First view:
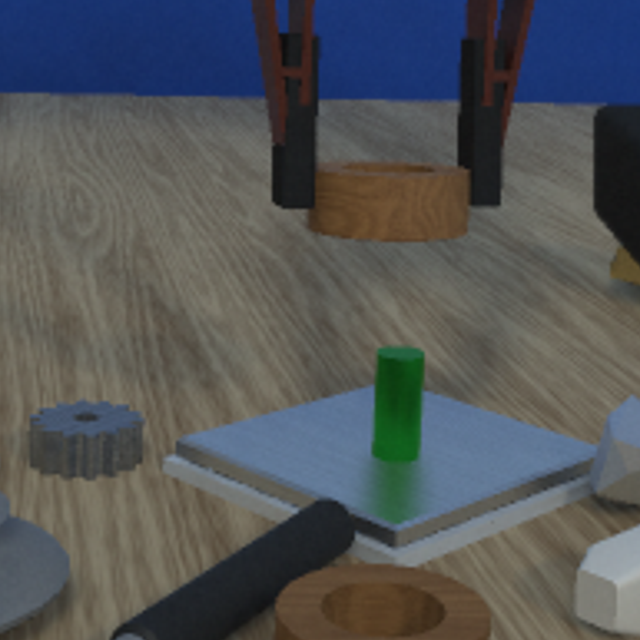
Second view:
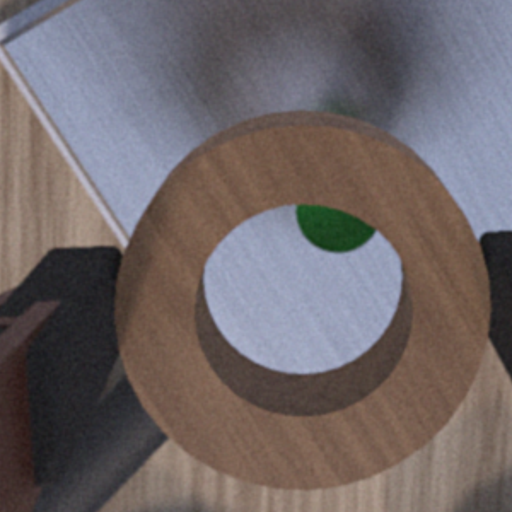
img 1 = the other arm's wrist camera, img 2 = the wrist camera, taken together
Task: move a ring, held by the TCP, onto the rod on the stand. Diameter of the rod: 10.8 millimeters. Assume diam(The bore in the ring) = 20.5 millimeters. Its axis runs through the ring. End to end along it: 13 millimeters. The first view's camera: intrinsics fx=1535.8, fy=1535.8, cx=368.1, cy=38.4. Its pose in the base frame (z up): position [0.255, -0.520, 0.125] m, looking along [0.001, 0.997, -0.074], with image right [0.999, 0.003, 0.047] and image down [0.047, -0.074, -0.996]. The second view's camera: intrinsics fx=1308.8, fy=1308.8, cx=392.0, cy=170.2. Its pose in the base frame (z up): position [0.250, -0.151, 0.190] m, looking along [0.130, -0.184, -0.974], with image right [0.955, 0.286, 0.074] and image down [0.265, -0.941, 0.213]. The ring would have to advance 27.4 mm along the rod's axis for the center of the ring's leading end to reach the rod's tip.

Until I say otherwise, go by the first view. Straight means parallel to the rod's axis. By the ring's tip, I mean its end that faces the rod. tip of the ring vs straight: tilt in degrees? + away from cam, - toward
-3°
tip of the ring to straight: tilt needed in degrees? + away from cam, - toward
+3°
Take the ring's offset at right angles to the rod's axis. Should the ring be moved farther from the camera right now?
Yes
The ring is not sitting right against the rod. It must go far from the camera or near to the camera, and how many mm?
Far from the camera, by 1.6 mm.
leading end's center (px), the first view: (387, 230)
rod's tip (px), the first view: (400, 352)
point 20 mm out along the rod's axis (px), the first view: (405, 263)
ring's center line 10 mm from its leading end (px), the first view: (388, 184)
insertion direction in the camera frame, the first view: [-0.05, 1.00, 0.07]
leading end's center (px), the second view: (303, 278)
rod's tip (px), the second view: (338, 211)
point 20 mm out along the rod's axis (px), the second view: (344, 256)
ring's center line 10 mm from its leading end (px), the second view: (304, 302)
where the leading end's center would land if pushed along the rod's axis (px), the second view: (301, 213)
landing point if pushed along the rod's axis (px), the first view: (381, 353)
